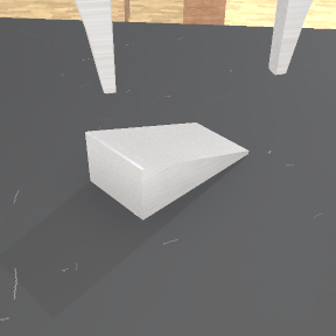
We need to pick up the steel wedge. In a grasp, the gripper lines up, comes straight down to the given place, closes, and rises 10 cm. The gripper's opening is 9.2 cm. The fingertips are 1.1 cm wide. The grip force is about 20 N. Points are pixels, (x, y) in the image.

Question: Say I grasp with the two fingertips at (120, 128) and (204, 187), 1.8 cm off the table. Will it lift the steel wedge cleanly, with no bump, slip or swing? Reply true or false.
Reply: true
